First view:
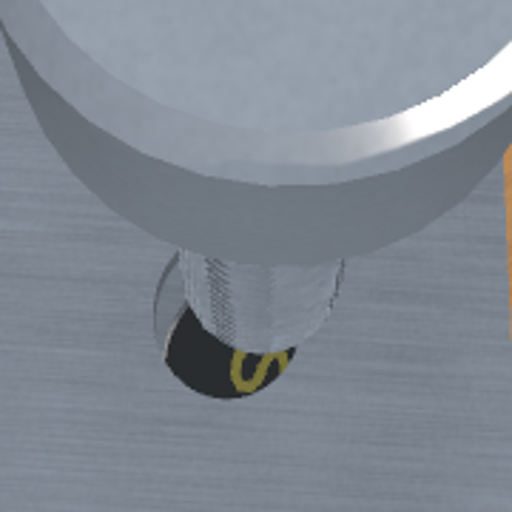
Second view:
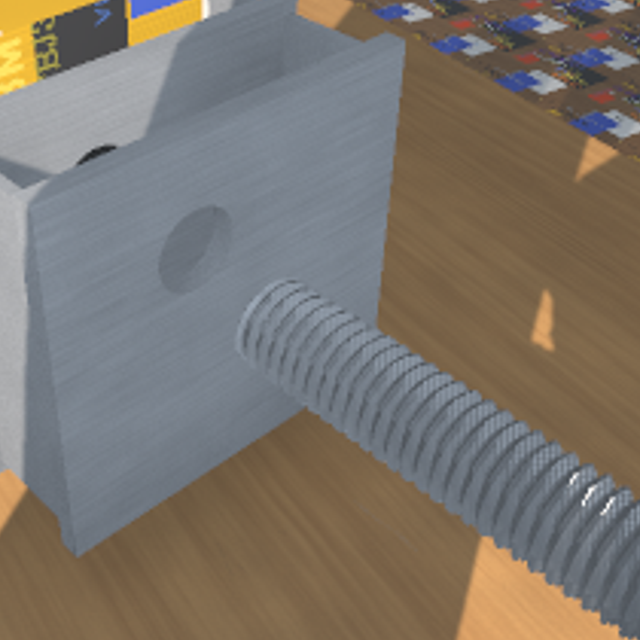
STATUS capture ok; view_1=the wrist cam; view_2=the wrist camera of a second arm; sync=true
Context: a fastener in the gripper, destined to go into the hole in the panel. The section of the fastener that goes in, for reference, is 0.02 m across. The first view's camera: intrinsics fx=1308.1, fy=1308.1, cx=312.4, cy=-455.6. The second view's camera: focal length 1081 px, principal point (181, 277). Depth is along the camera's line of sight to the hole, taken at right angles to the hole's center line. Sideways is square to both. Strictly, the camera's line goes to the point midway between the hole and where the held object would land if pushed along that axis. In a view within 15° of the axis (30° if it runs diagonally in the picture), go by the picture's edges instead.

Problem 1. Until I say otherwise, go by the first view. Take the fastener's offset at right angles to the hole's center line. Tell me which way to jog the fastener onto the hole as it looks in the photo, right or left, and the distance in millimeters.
Left, 4.2 millimeters
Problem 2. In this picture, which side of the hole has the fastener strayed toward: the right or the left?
It has strayed toward the right.
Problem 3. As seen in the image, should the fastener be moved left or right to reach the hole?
Left
